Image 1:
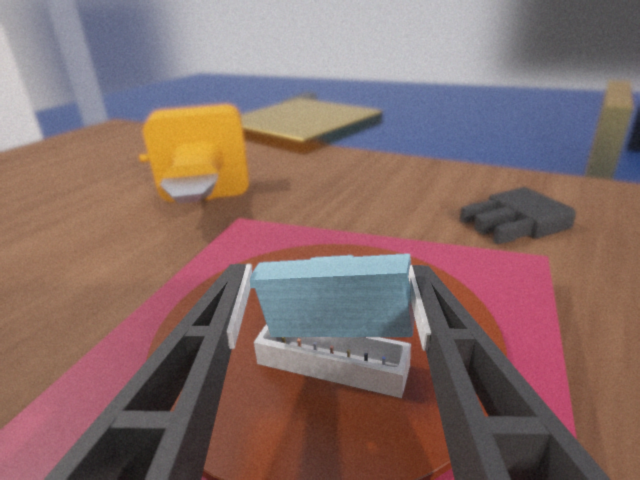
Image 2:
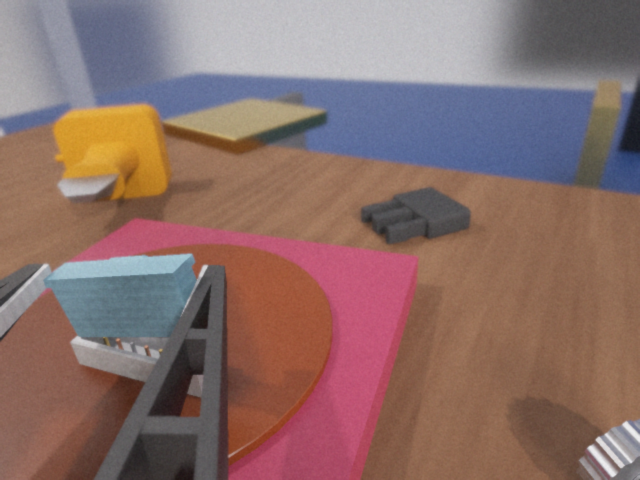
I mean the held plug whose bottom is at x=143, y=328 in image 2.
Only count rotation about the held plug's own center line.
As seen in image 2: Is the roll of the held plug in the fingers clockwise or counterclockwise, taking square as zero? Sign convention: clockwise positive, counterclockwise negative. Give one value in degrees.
14
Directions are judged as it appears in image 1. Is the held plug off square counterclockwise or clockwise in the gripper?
clockwise
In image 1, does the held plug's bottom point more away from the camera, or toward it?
away
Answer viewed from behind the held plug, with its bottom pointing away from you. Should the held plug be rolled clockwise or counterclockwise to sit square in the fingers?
counterclockwise
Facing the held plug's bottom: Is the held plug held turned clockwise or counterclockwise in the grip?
counterclockwise
